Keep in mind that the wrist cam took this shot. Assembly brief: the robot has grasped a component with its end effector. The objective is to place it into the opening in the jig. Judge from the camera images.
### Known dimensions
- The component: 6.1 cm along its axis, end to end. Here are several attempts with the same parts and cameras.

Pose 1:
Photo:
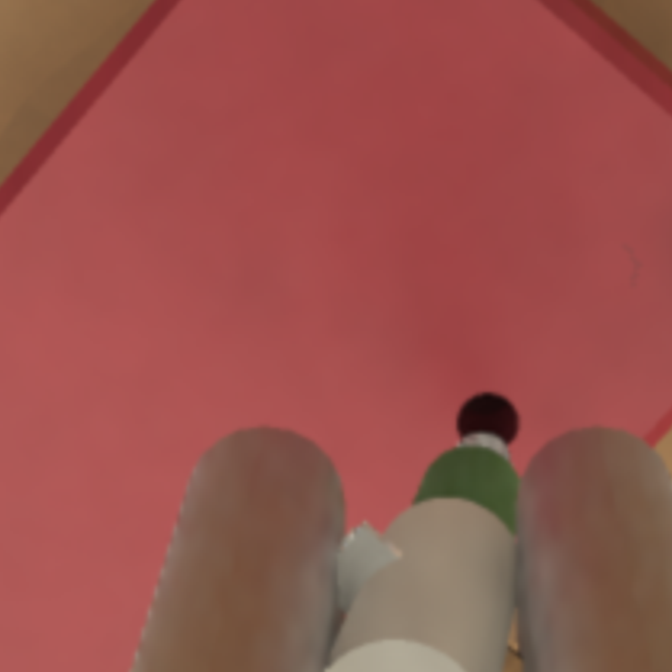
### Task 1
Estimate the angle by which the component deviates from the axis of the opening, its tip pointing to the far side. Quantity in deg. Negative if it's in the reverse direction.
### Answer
+5.0
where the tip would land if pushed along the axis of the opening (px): [479, 434]
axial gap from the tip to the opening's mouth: 7 mm

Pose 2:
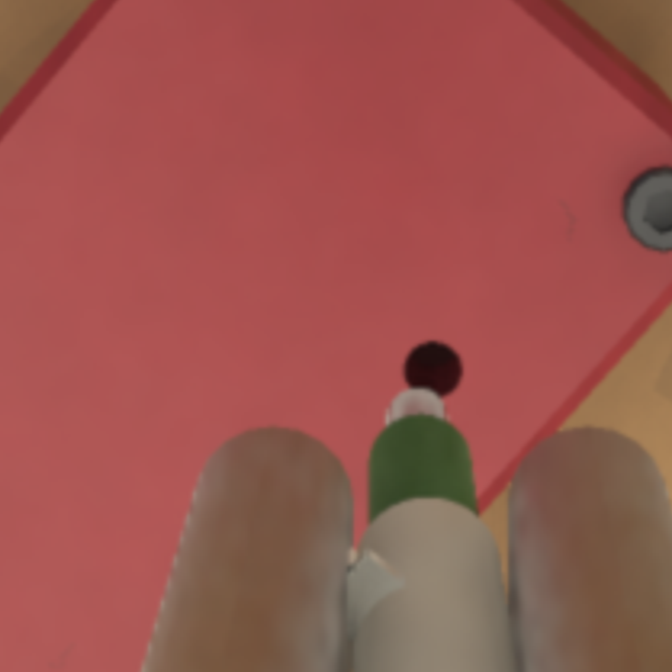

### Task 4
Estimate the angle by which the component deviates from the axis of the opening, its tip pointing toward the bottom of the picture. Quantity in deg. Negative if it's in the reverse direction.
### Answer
-1.6
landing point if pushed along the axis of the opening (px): [418, 353]

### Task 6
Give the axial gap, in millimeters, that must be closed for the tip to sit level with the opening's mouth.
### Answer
Can't tell exactly from nearly end-on: probably 6 to 27 mm. A side view would help.

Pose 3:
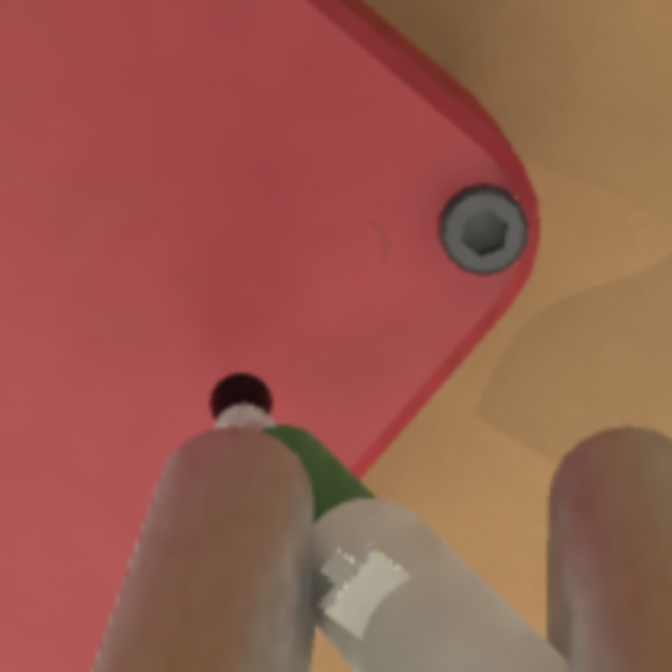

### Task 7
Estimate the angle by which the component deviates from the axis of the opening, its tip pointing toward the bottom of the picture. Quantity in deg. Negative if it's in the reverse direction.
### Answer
+0.1
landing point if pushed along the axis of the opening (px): [241, 401]

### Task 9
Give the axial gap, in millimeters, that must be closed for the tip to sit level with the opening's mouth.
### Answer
Can't tell exactly from nearly end-on: probably 0 to 16 mm. A side view would help.

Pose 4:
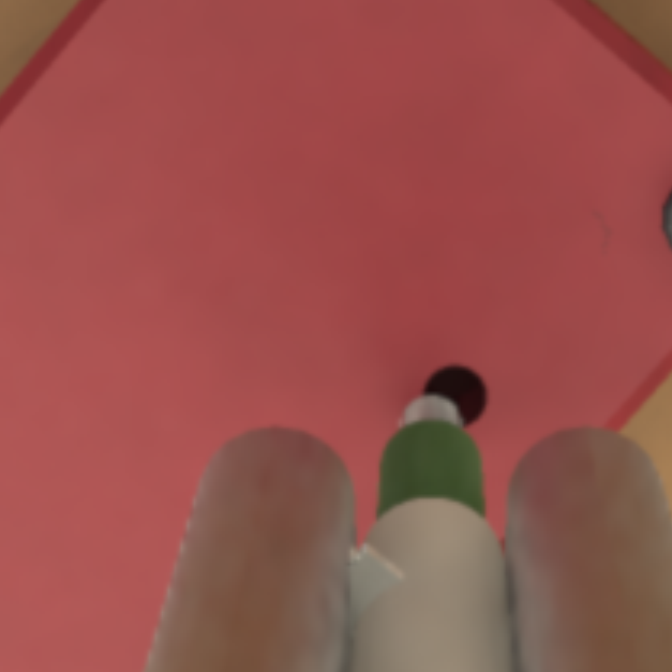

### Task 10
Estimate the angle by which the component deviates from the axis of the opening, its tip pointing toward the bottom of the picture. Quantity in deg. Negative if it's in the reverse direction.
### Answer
-2.4
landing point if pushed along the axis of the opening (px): [431, 418]

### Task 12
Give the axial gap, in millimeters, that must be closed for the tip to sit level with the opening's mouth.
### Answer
Can't tell exactly from nearly end-on: probably 0 to 10 mm. A side view would help.

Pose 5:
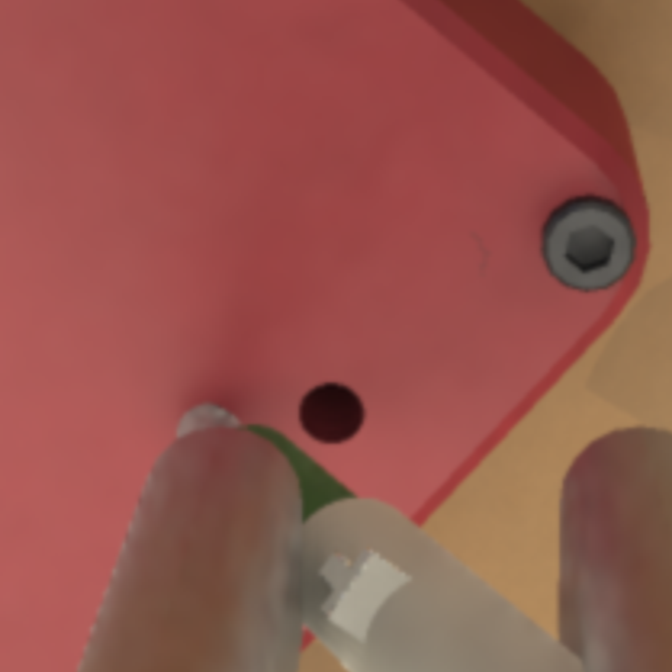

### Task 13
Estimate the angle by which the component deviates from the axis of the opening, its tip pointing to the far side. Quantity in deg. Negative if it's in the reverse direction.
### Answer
+10.6
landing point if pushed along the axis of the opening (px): [206, 427]
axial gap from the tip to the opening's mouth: 1 mm

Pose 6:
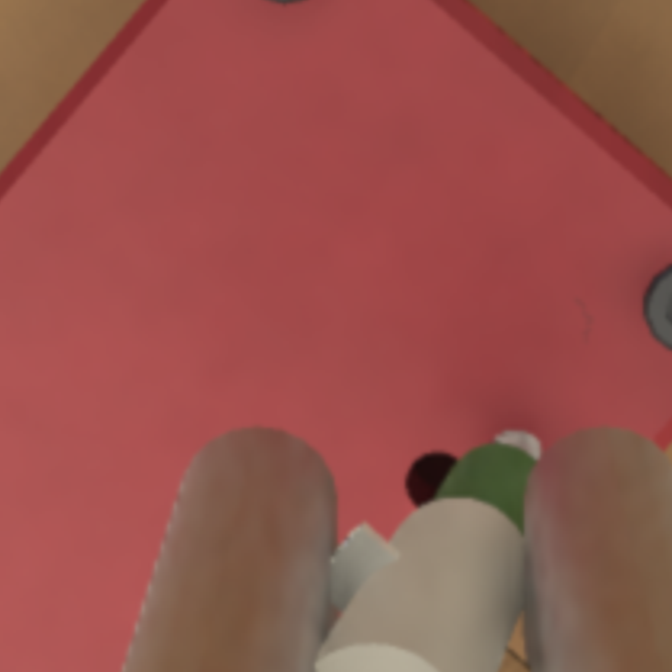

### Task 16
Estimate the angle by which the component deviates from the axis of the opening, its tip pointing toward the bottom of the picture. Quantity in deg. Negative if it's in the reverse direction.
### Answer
-2.4
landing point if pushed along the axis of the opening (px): [515, 455]

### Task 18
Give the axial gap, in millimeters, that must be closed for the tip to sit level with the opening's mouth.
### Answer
Can't tell exactly from nearly end-on: probably 0 to 9 mm. A side view would help.
